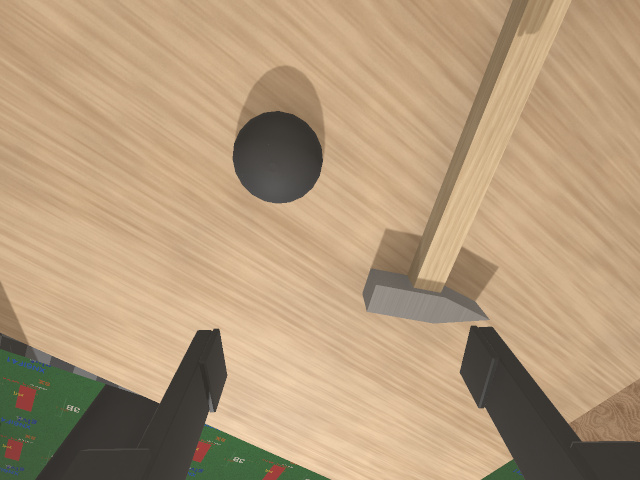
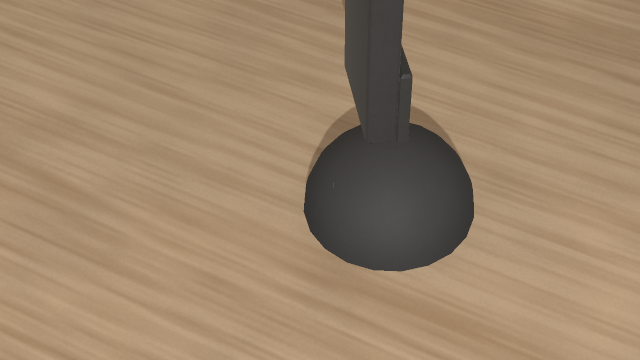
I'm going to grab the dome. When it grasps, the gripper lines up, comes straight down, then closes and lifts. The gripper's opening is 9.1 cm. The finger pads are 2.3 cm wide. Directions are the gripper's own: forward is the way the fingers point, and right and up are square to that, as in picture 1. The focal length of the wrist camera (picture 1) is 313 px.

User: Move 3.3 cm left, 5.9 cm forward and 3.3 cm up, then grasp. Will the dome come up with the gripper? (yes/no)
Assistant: no

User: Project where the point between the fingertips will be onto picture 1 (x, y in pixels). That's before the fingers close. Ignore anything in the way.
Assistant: [272, 215]

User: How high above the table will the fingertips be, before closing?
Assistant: 3.4 cm

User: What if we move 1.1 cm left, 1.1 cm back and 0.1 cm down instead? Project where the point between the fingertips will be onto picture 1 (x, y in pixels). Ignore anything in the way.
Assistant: [315, 375]

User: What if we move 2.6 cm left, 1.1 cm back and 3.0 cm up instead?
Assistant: [266, 303]

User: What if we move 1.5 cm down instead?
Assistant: [343, 379]

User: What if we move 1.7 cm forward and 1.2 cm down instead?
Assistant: [340, 343]

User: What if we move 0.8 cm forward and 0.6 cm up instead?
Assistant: [343, 324]

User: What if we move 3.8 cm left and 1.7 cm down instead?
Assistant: [249, 385]

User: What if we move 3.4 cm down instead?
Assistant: [342, 412]

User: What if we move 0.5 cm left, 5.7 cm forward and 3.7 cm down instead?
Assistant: [325, 328]
